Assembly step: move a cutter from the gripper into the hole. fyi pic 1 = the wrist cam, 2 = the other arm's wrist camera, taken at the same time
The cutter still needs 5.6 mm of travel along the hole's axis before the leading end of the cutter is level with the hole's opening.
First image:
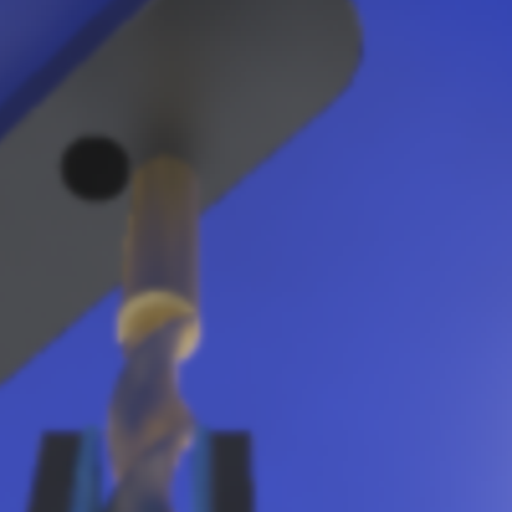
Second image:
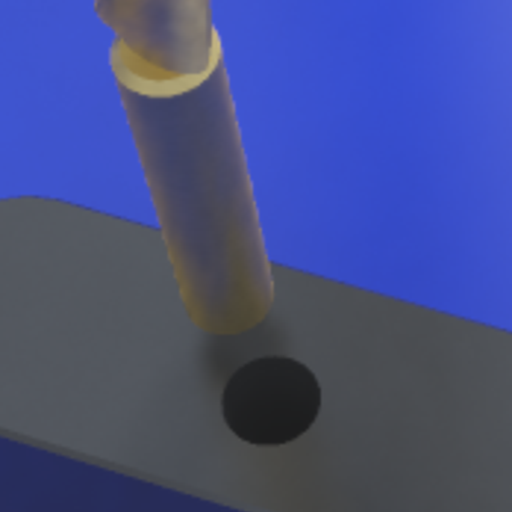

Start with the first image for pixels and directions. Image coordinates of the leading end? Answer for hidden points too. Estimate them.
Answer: (166, 186)

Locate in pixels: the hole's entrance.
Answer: (95, 169)

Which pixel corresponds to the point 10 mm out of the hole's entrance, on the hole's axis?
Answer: (91, 192)

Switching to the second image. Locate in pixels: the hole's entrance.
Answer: (271, 400)

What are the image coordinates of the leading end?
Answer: (230, 299)

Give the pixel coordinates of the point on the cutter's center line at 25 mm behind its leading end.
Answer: (200, 185)

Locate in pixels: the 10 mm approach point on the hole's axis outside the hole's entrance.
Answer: (261, 361)

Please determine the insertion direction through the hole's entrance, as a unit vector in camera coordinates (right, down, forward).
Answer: [-0.05, 0.55, 0.84]

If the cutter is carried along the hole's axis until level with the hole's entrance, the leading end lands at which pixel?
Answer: (236, 321)

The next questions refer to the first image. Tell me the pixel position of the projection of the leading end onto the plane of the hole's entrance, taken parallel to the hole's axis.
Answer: (166, 173)

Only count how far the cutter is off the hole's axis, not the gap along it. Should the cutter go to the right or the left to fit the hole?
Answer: It should go to the left.

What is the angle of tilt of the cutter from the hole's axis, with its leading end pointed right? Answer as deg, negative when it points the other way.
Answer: 0
